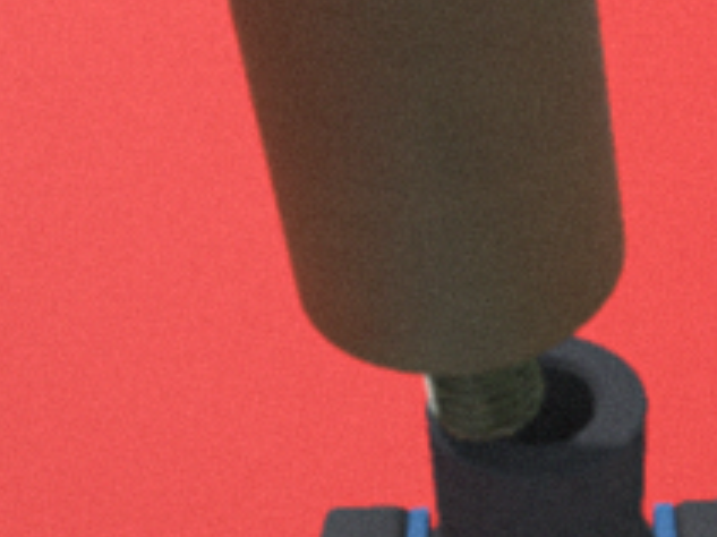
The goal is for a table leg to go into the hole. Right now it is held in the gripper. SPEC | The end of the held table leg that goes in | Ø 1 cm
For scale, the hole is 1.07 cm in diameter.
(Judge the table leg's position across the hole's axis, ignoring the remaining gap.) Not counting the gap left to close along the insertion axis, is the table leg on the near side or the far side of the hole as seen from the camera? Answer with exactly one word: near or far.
near

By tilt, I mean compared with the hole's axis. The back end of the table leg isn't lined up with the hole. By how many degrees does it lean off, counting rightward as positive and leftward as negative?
-4°

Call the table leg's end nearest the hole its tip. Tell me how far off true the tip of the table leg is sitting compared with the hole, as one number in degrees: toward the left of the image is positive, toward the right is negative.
-4°

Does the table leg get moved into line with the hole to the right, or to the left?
right

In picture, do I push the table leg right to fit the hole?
Yes

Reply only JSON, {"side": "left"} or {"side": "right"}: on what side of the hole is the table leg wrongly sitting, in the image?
{"side": "left"}

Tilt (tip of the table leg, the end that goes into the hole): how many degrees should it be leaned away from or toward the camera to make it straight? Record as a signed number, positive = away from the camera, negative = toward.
-8°
